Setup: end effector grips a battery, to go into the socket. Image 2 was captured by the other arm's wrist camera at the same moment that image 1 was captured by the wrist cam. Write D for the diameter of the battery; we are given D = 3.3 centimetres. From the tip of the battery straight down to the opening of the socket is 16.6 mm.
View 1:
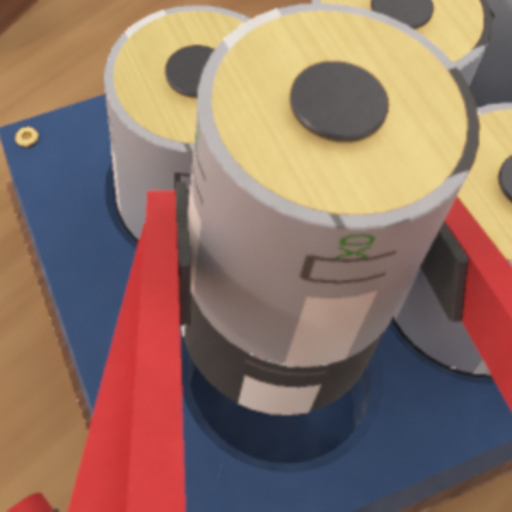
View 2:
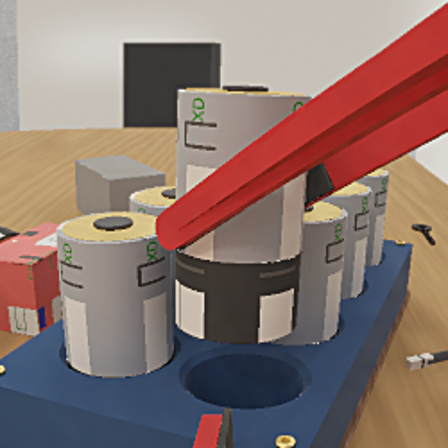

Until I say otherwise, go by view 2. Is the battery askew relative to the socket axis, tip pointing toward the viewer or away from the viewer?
Toward
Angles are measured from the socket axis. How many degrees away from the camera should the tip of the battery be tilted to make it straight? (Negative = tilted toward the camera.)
2°
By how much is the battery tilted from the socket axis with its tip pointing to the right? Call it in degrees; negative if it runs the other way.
-1
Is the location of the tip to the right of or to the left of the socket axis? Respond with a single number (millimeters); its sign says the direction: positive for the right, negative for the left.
-3
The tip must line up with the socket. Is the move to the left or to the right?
Right
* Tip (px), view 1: (276,317)
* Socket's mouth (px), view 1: (280,364)
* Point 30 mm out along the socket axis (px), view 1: (297,296)
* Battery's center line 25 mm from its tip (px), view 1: (296,248)
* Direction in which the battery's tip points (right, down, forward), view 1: [-0.01, 0.61, 0.79]
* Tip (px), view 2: (236,320)
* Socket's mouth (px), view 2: (245,374)
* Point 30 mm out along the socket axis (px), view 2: (247,274)
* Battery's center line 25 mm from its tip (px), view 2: (239,230)
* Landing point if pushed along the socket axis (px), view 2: (235,374)
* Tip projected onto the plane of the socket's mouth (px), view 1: (268,353)
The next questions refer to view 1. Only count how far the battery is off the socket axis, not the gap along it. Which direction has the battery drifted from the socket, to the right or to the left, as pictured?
It has drifted to the left.
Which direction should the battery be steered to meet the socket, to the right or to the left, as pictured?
It should be steered to the right.
